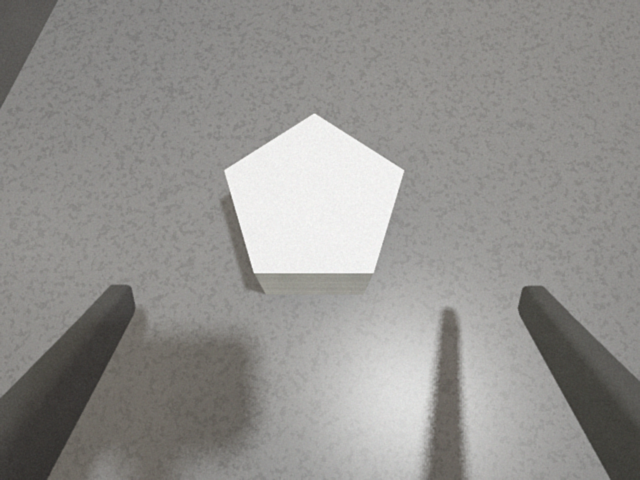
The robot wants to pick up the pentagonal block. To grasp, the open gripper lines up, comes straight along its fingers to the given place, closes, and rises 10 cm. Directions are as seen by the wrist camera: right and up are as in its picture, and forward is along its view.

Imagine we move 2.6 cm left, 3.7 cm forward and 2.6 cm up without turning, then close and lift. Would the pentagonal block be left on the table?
No.
